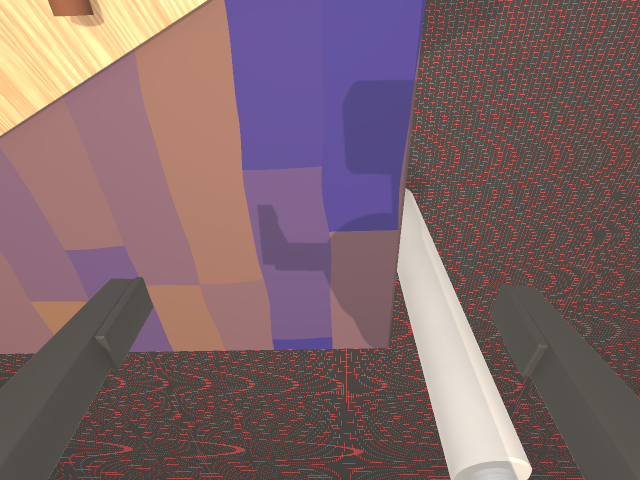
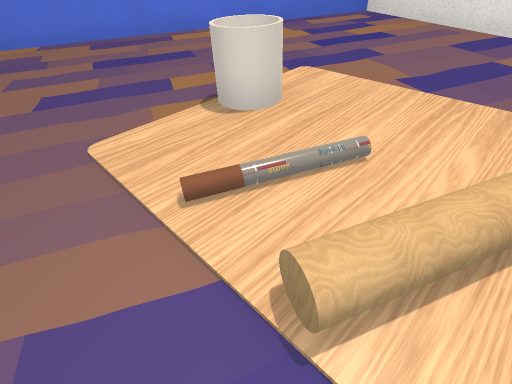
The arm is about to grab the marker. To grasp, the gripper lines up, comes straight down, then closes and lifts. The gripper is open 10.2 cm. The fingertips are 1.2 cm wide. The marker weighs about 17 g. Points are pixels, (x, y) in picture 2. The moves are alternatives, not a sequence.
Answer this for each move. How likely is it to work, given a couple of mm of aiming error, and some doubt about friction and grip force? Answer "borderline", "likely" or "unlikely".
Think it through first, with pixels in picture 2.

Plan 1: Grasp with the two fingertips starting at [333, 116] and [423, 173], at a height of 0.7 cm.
Way in: clear.
Between the pads: nothing. They close 0.6 cm to the side of it.
Answer: unlikely

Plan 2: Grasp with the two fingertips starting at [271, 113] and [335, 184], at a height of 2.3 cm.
Way in: clear.
Between the pads: nothing. They close 0.7 cm short of it.
Answer: unlikely
